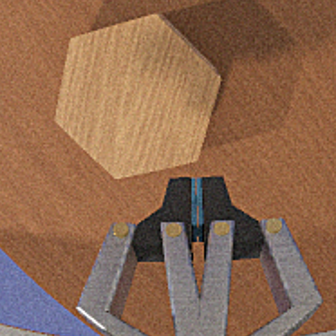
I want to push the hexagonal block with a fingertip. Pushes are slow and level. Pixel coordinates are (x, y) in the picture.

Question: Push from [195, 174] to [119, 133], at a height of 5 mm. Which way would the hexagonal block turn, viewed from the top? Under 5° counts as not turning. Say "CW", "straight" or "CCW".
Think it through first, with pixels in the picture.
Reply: In the picture, it goes mostly left.
The center of mass is at [138, 94].
The push's line passes below the center of mass.
Pushing left, below the center of mass, turns it clockwise.
Answer: CW
